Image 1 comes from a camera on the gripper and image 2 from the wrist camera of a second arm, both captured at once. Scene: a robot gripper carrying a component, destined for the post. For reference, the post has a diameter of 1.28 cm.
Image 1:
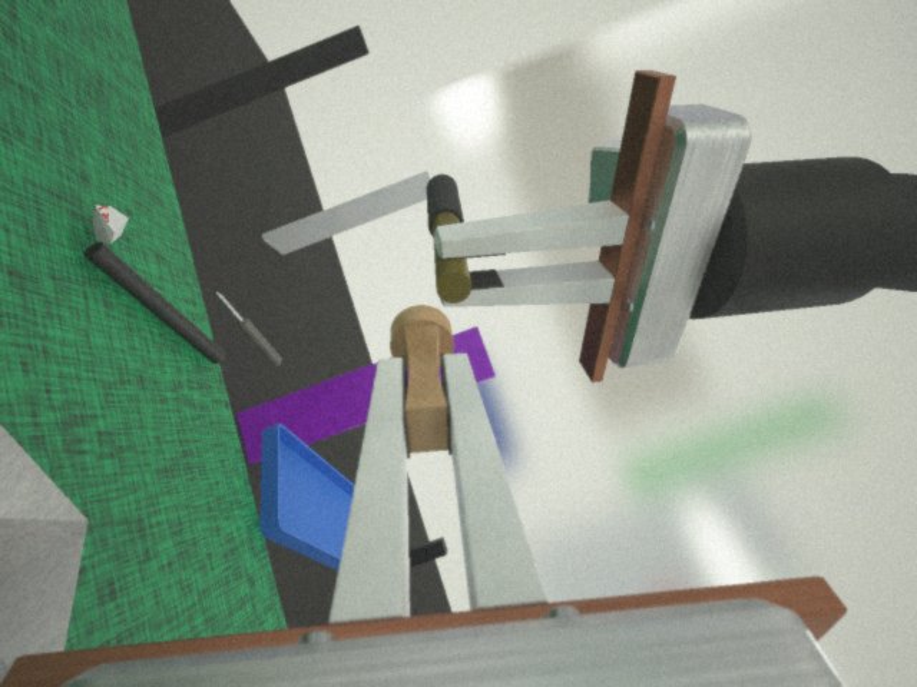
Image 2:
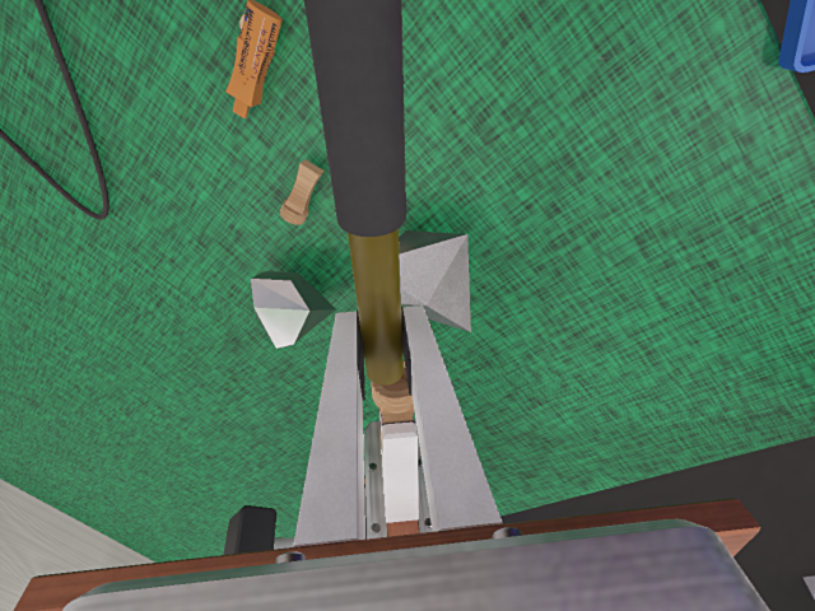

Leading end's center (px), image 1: (421, 330)
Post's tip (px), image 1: (453, 288)
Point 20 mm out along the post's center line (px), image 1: (457, 318)
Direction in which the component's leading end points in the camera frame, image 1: [-0.09, -0.58, 0.81]
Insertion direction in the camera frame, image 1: [-0.05, -0.60, 0.80]
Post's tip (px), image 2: (385, 370)
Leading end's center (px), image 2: (396, 378)
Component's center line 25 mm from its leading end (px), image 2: (397, 415)
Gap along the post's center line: 20 mm
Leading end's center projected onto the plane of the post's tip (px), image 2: (393, 343)
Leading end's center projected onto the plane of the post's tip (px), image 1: (420, 299)

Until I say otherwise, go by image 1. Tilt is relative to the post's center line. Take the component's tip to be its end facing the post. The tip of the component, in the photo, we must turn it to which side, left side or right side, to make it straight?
right

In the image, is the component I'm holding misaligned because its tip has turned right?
No

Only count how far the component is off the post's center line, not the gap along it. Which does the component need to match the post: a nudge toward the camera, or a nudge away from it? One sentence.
It needs a nudge toward the camera.

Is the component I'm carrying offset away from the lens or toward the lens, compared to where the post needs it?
It's offset away from the lens.

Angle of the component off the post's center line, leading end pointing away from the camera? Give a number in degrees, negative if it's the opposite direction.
+1

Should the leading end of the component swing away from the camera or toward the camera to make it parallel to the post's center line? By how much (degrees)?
Toward, 1°

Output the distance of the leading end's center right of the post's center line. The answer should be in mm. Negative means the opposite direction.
-12

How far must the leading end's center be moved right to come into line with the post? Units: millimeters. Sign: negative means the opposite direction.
+12

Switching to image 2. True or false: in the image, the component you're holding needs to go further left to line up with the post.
True

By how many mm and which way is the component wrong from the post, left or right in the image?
4 mm right
